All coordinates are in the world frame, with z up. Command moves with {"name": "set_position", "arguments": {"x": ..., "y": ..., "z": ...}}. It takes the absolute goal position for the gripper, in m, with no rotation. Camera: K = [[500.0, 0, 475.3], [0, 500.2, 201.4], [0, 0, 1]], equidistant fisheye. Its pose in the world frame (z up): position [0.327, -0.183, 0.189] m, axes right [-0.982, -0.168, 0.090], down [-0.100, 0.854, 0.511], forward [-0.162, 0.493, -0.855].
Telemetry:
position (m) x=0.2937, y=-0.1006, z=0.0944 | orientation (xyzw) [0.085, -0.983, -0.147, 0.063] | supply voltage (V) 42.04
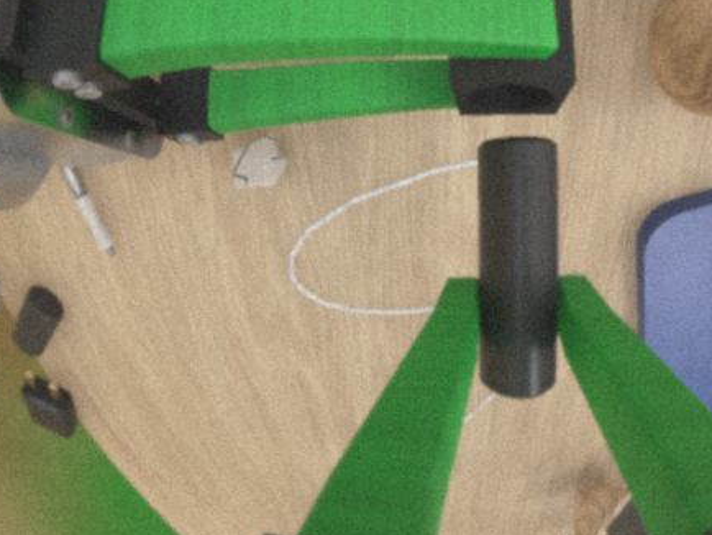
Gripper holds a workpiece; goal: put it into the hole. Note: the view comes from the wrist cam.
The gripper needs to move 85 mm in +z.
{"name": "set_position", "arguments": {"x": 0.2937, "y": -0.1006, "z": 0.1794}}
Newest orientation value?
[0.085, -0.983, -0.147, 0.063]
